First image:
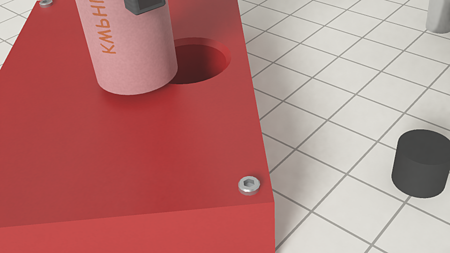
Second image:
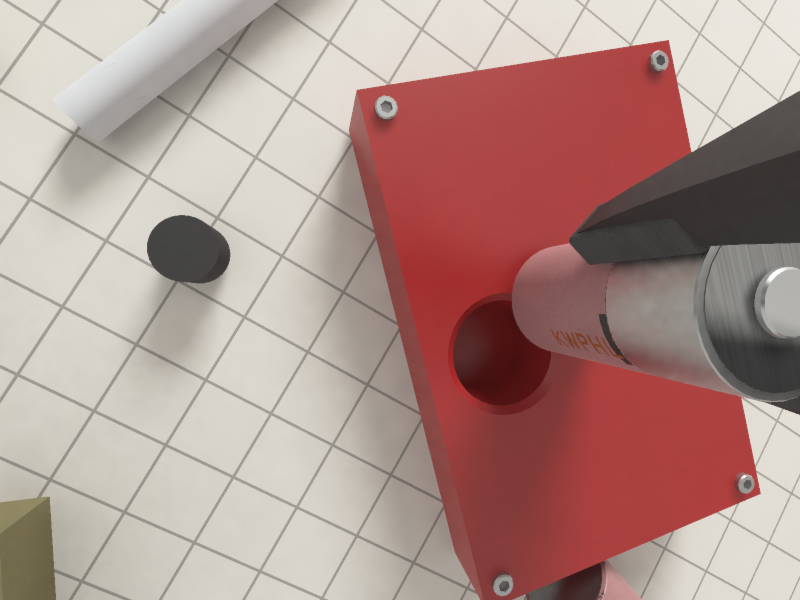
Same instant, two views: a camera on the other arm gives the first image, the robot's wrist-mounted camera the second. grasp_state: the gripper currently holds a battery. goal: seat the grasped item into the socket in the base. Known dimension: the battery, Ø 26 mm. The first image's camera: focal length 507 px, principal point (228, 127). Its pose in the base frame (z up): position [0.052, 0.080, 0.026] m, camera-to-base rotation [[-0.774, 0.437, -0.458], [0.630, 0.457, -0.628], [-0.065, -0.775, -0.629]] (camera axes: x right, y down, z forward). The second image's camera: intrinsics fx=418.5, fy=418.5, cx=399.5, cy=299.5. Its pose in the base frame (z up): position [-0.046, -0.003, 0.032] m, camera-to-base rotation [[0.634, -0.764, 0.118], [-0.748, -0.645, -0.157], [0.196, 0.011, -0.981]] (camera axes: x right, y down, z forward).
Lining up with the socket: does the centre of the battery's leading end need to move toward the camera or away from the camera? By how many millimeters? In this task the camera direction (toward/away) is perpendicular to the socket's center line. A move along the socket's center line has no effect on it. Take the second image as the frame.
toward, 10.6 mm
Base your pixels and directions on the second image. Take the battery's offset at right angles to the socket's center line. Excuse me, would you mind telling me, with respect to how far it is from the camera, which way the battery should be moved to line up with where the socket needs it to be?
Nearer the camera
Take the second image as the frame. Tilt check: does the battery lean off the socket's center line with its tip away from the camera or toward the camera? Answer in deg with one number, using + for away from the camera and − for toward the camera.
0
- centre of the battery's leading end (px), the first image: (137, 72)
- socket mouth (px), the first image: (187, 59)
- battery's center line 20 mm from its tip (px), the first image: (125, 15)
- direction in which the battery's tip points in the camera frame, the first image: [0.07, 0.77, 0.63]
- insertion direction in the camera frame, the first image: [0.07, 0.77, 0.63]
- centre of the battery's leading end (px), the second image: (559, 299)
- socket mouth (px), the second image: (506, 353)
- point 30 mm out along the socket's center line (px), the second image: (582, 377)
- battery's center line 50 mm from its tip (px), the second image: (780, 302)
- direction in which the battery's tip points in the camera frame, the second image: [-0.20, -0.01, 0.98]
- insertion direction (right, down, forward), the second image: [-0.20, -0.01, 0.98]
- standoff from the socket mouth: 2.7 mm
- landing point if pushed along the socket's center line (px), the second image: (553, 299)
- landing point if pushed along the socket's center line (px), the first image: (139, 79)
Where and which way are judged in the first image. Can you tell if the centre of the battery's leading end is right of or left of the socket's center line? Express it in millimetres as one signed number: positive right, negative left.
-16.8
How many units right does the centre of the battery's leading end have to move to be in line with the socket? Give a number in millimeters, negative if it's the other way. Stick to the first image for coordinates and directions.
+16.8
